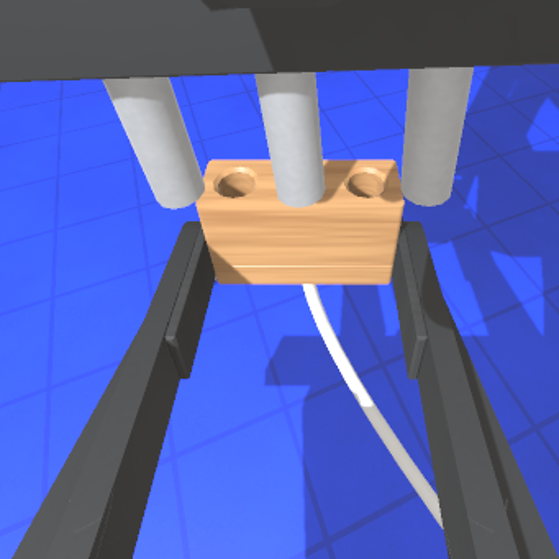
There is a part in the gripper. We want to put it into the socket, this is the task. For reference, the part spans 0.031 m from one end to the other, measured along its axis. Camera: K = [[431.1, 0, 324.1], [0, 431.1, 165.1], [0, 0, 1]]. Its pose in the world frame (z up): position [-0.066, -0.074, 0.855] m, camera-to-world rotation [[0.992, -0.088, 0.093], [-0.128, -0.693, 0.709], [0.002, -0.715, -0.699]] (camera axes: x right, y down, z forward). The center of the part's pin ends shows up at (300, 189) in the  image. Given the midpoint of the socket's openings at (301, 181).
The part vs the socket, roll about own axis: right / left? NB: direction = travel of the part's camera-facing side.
left

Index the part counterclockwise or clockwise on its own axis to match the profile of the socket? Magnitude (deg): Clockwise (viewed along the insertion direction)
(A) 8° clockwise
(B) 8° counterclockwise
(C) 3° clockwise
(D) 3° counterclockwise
D

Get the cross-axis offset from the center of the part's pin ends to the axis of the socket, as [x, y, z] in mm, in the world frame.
[1.6, 27.8, -1.5]

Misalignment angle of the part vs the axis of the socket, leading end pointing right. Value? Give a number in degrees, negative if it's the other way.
4

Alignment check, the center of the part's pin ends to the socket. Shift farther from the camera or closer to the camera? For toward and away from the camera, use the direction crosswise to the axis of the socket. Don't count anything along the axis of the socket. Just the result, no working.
farther

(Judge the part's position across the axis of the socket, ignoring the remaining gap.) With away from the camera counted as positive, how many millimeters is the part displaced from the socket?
-28 mm

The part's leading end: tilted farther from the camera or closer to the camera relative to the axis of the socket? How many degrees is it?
0°

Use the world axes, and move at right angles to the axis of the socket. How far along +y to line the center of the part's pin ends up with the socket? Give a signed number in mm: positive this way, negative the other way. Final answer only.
28

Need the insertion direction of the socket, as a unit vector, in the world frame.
[-0.01, -0.05, -1.00]

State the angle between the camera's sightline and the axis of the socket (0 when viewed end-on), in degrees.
47

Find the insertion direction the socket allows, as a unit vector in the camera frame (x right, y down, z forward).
[0.00, 0.75, 0.66]

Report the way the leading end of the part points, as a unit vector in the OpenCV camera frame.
[0.06, 0.75, 0.66]

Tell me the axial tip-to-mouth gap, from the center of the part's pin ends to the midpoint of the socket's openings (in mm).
25

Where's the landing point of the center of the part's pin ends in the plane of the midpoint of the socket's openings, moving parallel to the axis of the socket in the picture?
(307, 322)

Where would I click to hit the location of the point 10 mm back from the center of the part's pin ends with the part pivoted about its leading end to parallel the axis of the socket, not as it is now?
(296, 102)

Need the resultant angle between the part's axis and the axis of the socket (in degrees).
4
